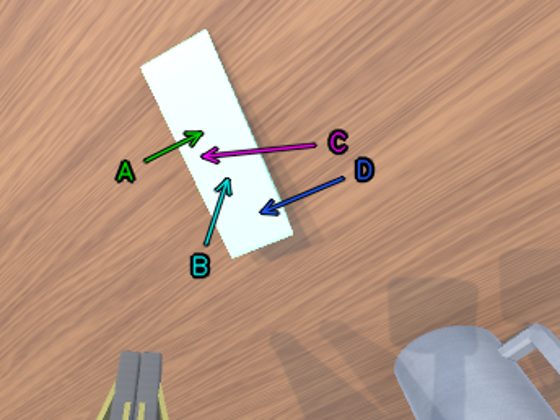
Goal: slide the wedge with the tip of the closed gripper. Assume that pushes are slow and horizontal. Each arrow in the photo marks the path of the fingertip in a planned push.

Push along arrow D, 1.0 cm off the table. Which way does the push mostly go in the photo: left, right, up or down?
left

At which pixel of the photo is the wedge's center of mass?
(230, 172)

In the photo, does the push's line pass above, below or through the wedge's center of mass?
Below it

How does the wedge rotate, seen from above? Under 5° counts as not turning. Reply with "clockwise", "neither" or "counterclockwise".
clockwise
